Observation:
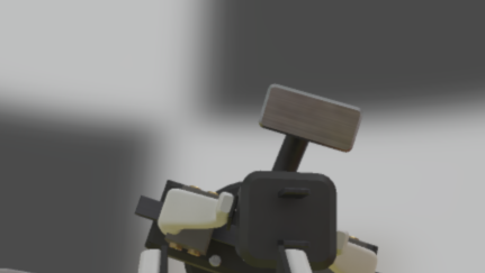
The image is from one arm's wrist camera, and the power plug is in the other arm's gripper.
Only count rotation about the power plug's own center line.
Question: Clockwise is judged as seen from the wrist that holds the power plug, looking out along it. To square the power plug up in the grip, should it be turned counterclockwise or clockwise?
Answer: counterclockwise
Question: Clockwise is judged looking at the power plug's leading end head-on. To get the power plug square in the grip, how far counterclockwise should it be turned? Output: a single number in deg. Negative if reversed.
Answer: -15.1
